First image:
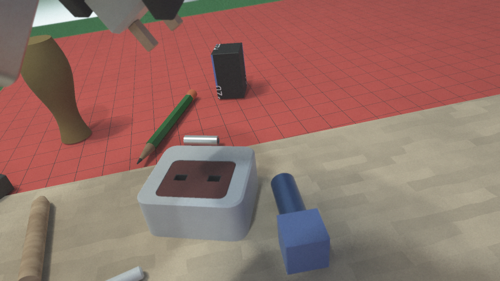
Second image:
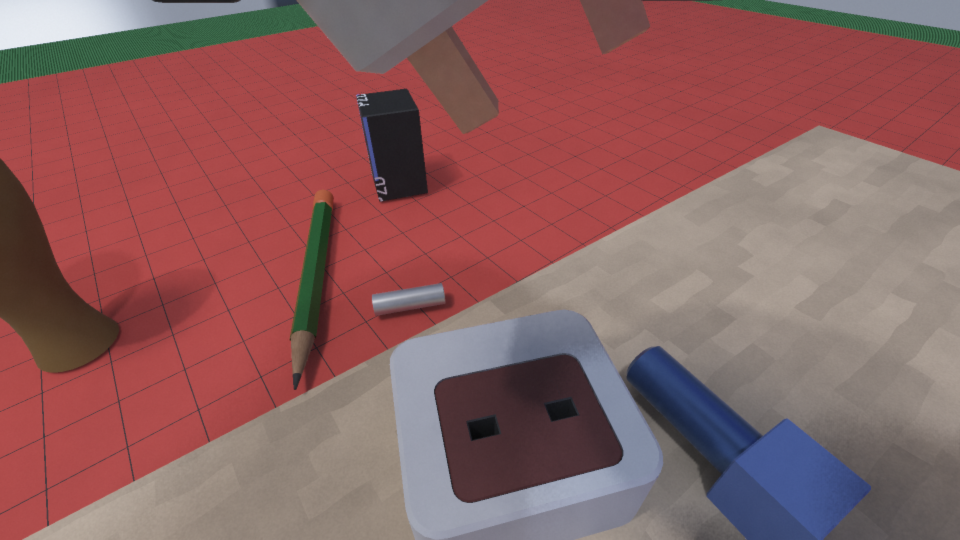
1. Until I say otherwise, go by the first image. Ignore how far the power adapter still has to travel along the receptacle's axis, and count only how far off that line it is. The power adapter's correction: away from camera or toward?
Toward the camera.
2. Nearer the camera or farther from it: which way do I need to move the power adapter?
Nearer the camera.
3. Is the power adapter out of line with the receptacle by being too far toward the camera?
No
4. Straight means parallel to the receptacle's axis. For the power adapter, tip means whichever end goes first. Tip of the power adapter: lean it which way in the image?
Left
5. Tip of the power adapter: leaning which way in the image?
Right
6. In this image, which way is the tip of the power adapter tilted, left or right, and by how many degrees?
Right, 27 degrees
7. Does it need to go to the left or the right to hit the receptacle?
left
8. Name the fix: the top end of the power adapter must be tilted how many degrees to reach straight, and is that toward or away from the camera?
17 degrees toward the camera
